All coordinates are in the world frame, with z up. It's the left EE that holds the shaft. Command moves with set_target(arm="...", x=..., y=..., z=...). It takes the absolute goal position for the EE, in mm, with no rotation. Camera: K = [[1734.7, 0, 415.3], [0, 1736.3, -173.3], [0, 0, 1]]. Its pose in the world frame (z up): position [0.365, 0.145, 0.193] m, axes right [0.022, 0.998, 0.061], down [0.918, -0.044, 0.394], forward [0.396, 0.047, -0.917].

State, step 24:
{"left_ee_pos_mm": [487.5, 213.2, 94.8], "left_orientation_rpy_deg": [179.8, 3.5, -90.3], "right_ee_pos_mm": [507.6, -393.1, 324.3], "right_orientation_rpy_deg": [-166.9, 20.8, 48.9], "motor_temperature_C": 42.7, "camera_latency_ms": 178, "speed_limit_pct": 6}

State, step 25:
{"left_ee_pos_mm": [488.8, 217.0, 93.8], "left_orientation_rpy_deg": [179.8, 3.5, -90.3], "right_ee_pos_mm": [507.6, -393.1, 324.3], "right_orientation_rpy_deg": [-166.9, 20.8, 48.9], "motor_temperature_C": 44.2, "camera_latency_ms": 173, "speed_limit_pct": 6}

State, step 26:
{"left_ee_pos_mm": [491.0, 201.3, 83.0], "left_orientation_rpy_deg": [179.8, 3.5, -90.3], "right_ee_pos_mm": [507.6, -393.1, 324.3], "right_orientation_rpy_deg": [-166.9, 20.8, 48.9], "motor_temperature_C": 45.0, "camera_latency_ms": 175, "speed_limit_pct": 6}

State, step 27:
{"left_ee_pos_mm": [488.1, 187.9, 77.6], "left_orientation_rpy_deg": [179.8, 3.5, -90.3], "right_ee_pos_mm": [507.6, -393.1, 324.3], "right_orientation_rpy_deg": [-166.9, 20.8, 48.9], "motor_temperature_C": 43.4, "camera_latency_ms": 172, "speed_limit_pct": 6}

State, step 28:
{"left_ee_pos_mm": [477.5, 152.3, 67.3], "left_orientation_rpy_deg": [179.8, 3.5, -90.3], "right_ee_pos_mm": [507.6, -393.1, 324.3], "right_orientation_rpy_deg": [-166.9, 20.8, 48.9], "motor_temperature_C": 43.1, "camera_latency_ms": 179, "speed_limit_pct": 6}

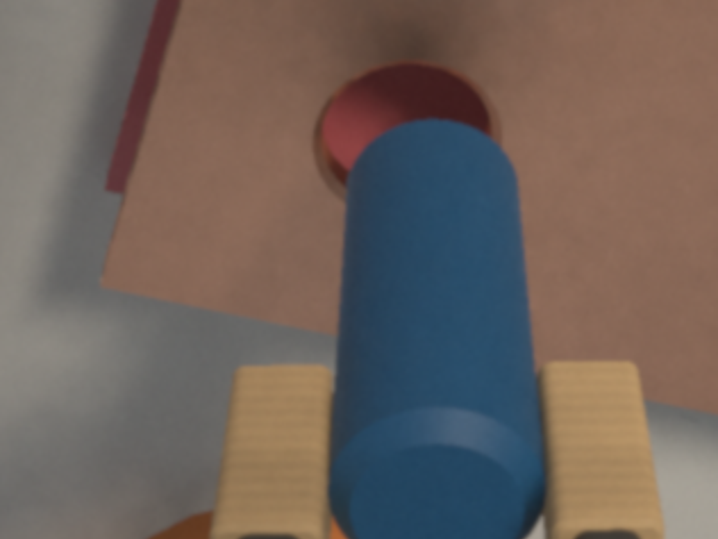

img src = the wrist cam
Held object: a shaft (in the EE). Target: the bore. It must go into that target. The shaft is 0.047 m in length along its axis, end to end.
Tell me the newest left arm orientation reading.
[179.8, 3.5, -90.3]

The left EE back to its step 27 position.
set_target(arm="left", x=488.1, y=187.9, z=77.6)
